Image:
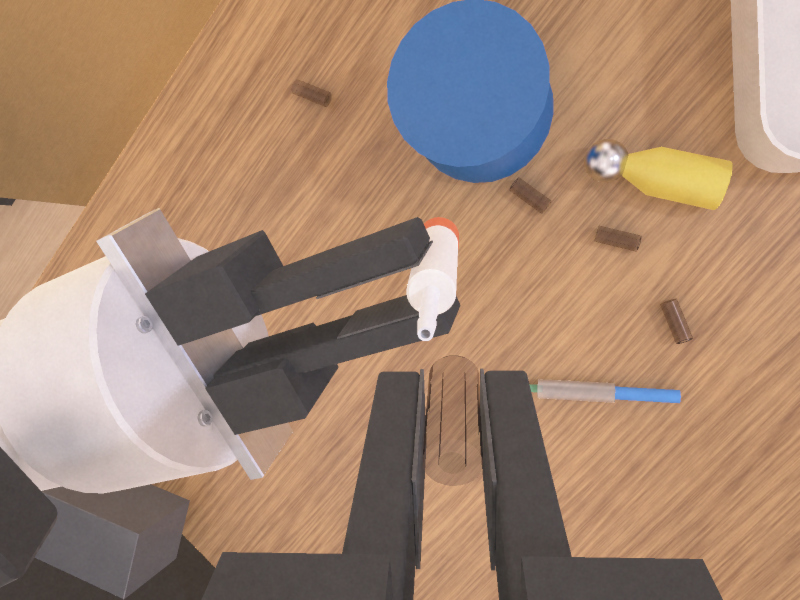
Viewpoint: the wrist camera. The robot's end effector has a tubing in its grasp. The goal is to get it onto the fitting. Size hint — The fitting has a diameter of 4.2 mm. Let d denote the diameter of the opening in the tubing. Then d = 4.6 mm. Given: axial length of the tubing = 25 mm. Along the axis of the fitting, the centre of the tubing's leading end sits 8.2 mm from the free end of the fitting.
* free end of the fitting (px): [425, 334]
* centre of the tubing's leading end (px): [454, 375]
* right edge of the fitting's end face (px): [433, 334]
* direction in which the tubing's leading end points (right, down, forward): [0.09, -0.46, 0.88]
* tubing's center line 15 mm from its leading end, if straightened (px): [452, 418]

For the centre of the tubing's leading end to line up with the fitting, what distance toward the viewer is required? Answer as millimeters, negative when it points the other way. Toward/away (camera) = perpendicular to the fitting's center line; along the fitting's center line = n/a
5

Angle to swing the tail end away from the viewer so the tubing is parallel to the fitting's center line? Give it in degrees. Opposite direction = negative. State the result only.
-5

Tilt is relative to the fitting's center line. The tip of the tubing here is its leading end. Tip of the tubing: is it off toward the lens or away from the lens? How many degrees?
Toward the lens, 5°
